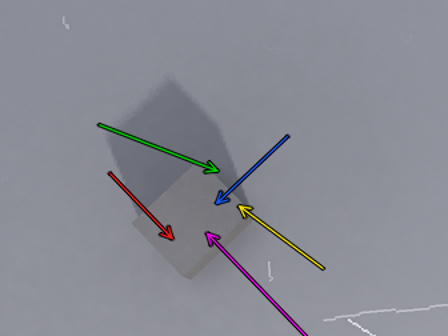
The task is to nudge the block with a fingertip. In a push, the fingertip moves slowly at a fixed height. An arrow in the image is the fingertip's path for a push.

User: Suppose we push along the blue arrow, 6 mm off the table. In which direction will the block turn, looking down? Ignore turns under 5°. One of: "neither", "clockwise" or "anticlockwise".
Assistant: neither
